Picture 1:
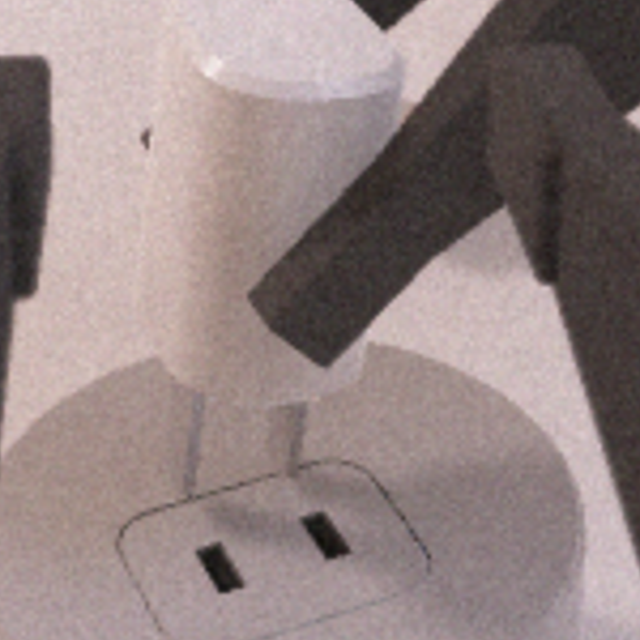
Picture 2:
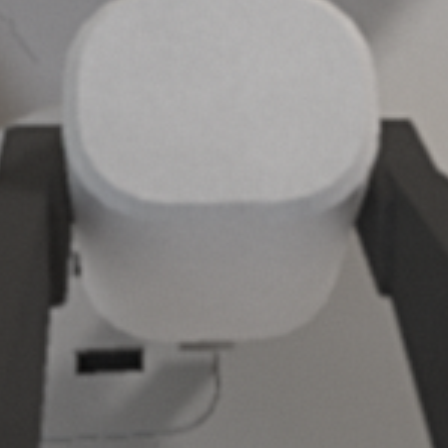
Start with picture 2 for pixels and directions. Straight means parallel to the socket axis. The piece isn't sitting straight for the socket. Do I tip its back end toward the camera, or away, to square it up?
Away

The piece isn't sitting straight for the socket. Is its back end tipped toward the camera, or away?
Toward

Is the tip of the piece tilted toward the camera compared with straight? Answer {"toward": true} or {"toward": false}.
{"toward": false}

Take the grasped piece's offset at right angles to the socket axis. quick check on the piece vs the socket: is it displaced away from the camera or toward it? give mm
away from the camera, 1.0 mm

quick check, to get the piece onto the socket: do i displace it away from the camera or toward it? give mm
toward the camera, 1.0 mm

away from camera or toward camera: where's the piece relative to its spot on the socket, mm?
away from camera, 1.0 mm

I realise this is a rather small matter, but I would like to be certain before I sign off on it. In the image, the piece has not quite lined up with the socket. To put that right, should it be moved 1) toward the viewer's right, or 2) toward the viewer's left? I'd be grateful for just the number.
2
